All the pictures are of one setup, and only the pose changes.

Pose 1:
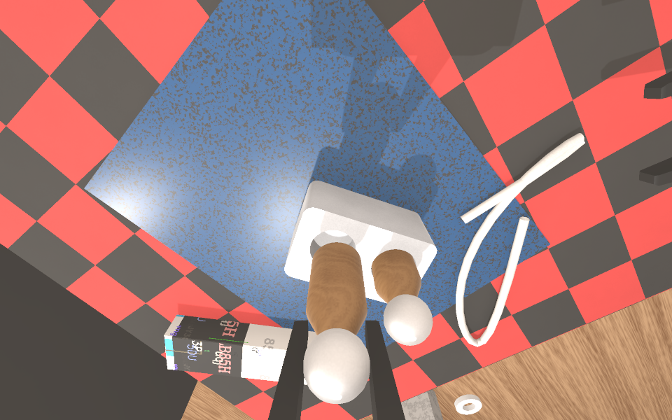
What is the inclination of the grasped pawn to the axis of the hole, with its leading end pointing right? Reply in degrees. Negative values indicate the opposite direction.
0.0

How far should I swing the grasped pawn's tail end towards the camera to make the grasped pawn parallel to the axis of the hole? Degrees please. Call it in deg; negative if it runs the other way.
-1.2

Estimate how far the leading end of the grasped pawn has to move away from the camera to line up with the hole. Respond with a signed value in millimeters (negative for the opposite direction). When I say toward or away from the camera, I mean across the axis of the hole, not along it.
3.9
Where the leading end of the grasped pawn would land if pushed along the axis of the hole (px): (336, 244)

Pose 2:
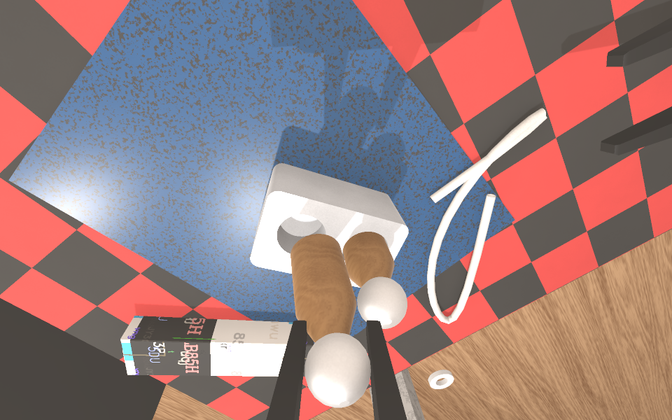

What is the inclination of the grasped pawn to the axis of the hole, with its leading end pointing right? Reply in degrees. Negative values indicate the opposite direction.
-4.4

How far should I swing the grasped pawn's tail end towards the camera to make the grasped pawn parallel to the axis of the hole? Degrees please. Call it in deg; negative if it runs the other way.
5.9

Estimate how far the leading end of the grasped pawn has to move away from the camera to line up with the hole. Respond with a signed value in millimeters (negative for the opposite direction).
-1.2
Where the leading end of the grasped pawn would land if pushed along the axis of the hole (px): (314, 237)

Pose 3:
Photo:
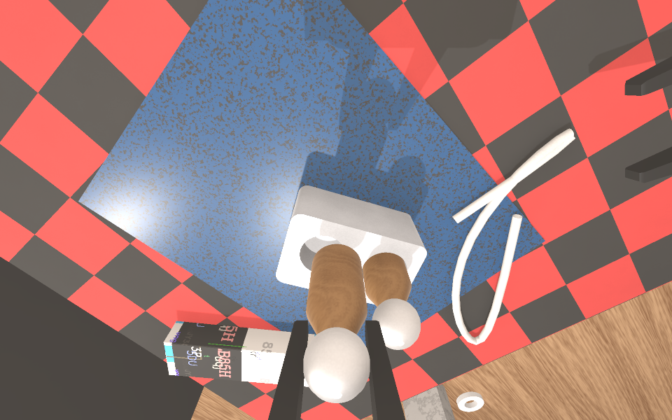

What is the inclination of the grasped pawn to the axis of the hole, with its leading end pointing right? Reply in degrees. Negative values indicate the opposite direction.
0.2

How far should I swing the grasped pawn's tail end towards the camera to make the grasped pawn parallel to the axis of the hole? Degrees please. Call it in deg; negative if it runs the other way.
-3.4

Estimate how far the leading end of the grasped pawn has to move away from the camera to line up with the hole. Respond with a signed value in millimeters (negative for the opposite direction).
6.2
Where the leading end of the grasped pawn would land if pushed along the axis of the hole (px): (336, 247)

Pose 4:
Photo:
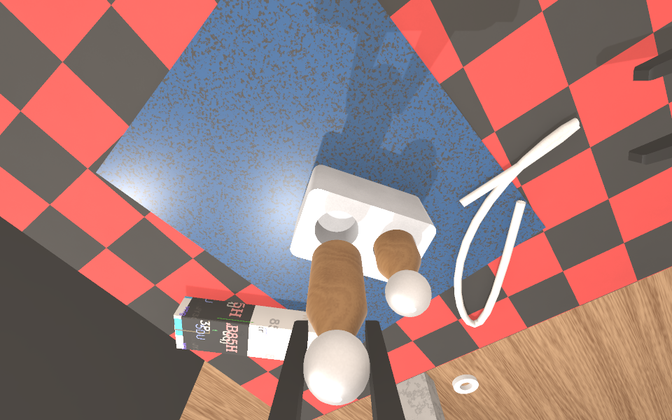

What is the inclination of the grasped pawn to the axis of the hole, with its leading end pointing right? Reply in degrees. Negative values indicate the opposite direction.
0.0

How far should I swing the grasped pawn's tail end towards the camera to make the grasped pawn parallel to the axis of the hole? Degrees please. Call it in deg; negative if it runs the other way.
0.0

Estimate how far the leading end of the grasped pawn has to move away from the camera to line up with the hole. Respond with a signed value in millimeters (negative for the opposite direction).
0.0
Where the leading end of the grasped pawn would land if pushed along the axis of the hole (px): (336, 230)

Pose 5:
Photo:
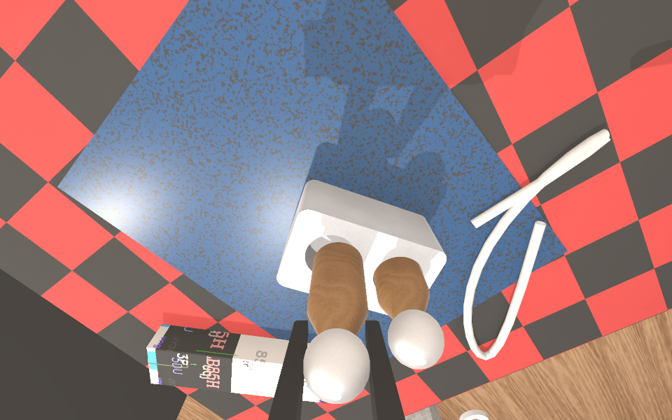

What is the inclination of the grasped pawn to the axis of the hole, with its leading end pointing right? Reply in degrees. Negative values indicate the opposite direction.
0.8

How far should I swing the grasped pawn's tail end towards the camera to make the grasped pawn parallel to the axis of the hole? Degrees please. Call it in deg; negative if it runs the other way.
-0.9

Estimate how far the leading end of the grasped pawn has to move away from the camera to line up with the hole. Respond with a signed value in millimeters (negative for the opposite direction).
-3.1
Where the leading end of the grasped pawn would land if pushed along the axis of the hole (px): (338, 262)

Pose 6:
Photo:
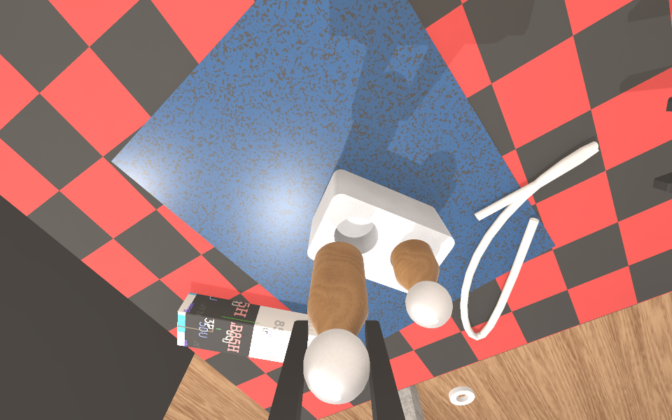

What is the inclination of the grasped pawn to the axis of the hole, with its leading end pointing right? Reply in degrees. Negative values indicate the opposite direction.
0.8

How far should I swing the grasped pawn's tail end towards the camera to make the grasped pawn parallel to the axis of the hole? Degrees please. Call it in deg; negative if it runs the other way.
-1.3

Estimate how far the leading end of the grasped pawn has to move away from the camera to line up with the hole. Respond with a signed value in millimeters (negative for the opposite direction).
2.1
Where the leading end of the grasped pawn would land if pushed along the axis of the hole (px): (338, 234)

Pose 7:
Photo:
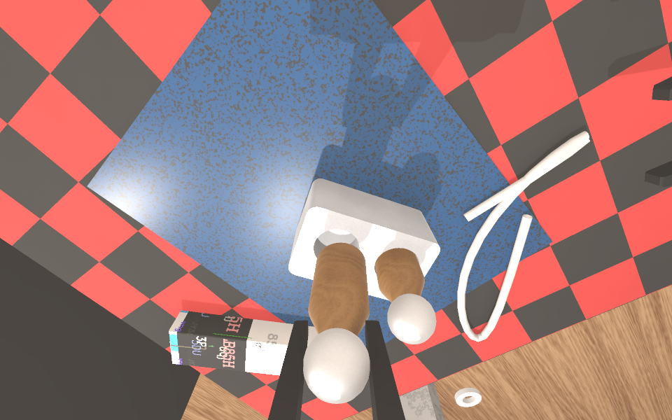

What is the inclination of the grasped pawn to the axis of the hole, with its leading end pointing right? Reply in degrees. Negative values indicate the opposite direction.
2.1

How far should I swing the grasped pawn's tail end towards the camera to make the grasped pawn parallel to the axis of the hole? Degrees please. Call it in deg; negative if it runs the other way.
-3.1

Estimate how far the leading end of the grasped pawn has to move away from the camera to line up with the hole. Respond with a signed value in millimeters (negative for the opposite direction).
3.7
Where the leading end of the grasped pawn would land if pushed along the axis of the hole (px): (340, 243)

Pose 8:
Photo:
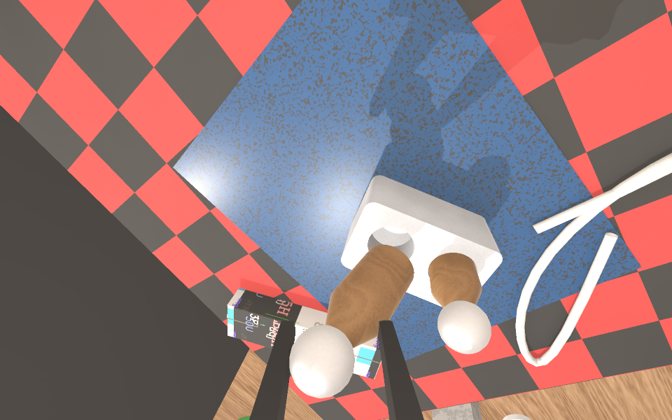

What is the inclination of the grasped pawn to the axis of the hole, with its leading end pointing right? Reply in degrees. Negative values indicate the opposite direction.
20.5

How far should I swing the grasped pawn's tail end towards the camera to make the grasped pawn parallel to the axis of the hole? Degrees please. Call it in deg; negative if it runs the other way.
0.3

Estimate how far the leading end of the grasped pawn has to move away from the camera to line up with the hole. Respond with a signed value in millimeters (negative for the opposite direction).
5.1
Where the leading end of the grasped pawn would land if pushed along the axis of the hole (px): (391, 239)
